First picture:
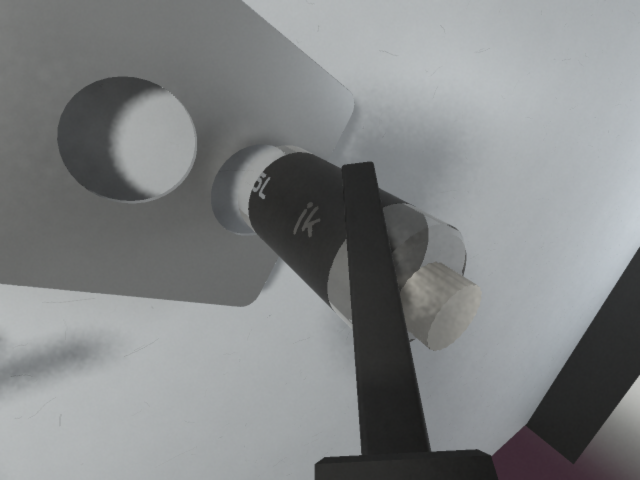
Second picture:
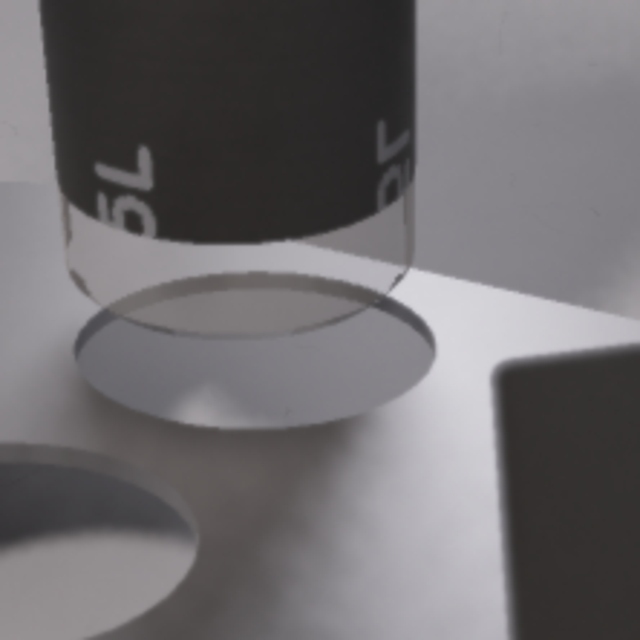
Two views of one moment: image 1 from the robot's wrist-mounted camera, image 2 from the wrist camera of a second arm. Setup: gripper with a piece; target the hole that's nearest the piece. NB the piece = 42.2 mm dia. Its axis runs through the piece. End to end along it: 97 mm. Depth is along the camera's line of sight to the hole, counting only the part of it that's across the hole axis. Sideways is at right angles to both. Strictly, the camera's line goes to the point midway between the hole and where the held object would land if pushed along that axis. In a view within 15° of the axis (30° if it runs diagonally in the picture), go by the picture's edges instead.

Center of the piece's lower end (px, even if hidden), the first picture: (280, 190)
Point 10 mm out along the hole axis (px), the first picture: (268, 200)

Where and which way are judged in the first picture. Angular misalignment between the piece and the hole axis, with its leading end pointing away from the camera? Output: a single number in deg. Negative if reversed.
+3

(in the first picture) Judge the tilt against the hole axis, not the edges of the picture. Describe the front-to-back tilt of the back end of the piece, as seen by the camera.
Leaning toward the camera
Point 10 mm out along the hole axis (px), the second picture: (254, 266)
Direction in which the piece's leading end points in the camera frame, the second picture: [0.00, 0.78, 0.63]
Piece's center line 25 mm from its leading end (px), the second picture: (231, 64)
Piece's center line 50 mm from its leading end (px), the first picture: (347, 239)
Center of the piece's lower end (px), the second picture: (241, 265)
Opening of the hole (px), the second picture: (256, 344)
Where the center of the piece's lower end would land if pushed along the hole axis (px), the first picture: (272, 185)
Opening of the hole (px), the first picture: (257, 192)

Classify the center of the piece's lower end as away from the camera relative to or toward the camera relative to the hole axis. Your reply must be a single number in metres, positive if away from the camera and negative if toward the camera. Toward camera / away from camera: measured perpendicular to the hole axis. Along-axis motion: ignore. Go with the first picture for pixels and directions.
+0.0047

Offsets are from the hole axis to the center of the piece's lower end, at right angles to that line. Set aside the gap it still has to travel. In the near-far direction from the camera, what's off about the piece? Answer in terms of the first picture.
It's too far from the camera.
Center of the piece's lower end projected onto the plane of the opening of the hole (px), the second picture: (242, 317)

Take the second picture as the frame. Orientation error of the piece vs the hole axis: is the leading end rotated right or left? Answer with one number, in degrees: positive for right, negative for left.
+1
